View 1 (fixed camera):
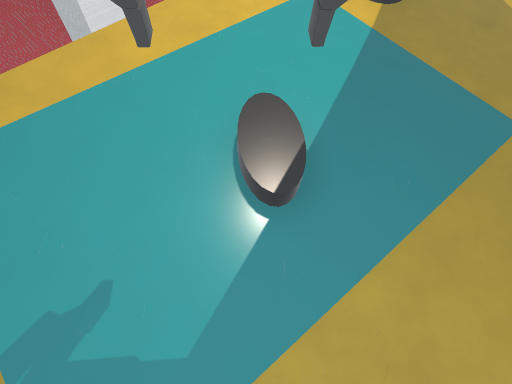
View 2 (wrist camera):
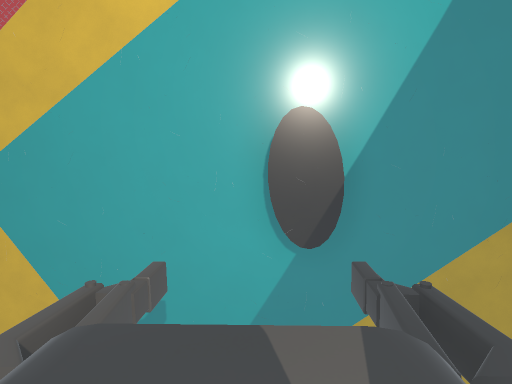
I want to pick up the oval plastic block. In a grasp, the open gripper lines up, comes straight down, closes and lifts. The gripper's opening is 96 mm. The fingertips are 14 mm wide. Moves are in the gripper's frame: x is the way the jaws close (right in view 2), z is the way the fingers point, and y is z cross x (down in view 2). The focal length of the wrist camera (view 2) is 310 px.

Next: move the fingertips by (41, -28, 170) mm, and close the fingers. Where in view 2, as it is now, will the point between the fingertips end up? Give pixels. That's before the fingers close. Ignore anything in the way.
(304, 190)

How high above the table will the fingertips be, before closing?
4 mm

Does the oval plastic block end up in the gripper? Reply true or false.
true
